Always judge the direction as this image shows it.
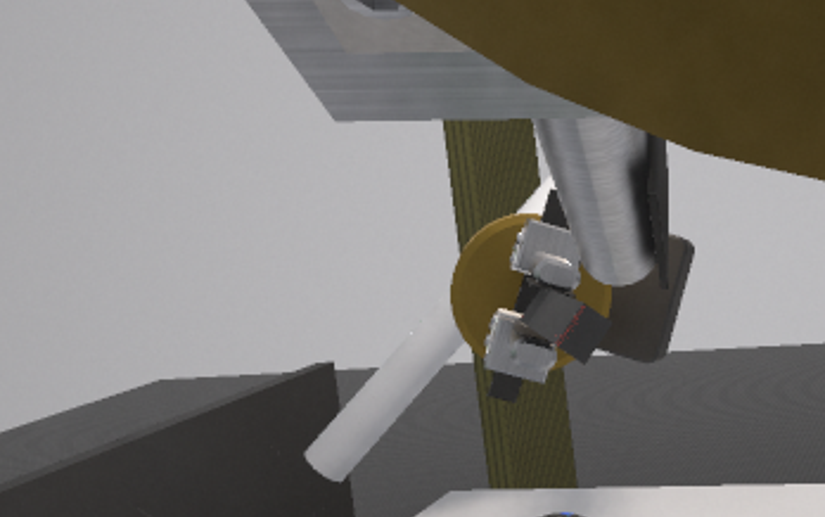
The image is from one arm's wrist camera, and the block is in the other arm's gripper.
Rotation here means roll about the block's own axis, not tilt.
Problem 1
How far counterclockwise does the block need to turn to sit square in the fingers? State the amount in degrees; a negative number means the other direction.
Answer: 18
